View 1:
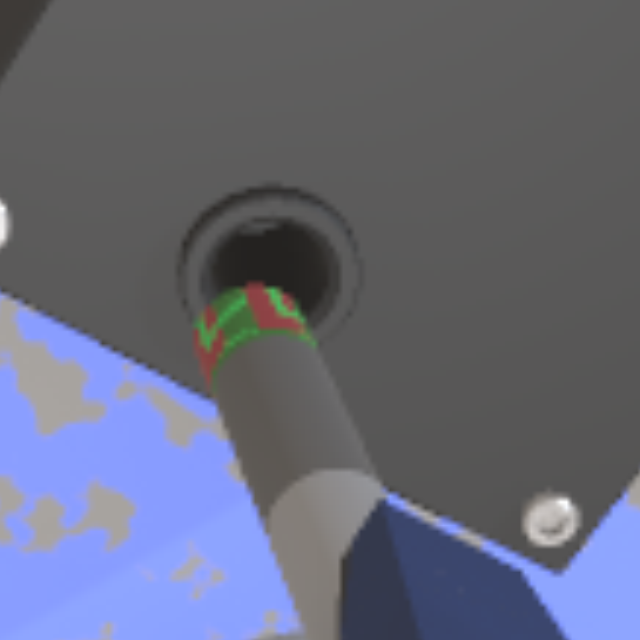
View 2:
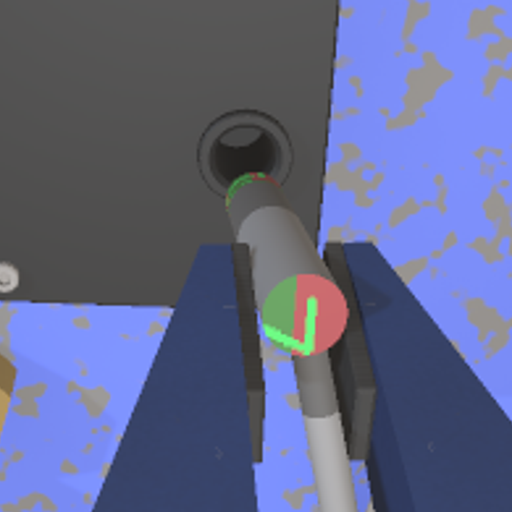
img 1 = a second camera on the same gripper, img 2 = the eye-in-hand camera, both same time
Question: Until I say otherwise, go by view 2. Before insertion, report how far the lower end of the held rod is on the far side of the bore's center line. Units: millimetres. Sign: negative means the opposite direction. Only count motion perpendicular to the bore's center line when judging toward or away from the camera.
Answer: +3
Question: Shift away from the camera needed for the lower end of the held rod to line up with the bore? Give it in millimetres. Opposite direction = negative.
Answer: -3
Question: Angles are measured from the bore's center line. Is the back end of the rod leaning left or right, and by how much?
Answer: Right, 2°
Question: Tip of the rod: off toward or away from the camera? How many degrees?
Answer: Away, 9°
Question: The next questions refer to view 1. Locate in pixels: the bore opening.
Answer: (271, 280)
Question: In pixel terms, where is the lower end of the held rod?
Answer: (248, 333)
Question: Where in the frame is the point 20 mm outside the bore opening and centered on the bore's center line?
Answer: (292, 388)
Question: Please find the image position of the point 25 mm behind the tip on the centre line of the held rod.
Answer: (323, 509)
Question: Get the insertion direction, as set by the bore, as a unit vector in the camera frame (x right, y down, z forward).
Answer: [-0.13, -0.33, 0.94]
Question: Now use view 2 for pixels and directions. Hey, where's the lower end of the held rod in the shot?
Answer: (254, 200)
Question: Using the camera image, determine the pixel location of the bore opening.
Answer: (245, 158)
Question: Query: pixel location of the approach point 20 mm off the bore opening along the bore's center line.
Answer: (255, 201)
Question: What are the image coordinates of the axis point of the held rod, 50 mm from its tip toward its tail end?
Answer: (291, 285)
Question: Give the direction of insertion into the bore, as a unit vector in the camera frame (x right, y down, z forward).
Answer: [-0.02, -0.34, 0.94]
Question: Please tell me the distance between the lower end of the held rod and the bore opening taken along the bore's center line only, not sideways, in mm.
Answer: 12 mm
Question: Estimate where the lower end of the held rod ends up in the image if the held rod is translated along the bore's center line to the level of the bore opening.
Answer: (249, 175)
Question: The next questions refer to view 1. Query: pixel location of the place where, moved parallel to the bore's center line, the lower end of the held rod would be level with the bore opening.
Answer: (238, 272)
